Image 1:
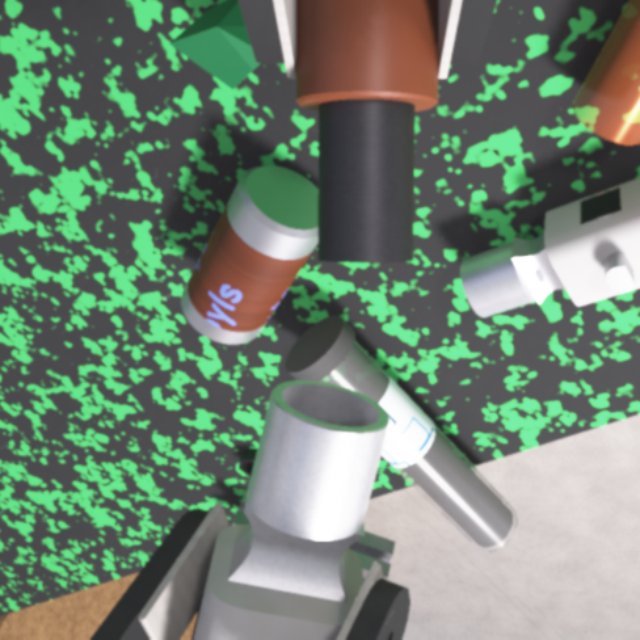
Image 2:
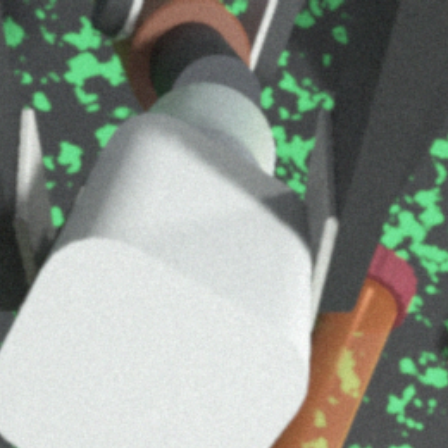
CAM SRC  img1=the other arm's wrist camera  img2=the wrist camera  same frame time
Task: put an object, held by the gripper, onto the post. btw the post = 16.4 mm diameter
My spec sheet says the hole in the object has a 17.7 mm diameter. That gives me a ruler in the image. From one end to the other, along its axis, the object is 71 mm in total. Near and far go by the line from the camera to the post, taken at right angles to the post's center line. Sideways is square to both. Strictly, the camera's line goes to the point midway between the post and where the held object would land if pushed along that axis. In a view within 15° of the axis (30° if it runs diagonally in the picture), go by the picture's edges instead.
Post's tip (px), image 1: (365, 259)
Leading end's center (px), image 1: (331, 404)
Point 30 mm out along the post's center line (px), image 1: (364, 432)
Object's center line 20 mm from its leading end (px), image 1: (305, 506)
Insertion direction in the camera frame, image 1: [0.01, -1.00, -0.04]
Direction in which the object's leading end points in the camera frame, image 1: [0.24, -0.96, -0.16]
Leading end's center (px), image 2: (204, 155)
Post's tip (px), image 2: (215, 105)
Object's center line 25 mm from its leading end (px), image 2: (187, 217)
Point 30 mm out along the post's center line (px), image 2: (252, 161)
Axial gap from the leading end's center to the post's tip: 25.8 mm
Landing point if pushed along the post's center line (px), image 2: (178, 108)
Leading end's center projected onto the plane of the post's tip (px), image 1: (331, 258)
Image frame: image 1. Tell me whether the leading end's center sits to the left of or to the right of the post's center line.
Left
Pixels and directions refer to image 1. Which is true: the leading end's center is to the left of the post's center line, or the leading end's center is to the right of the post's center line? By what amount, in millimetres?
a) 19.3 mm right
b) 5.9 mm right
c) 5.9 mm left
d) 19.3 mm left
c
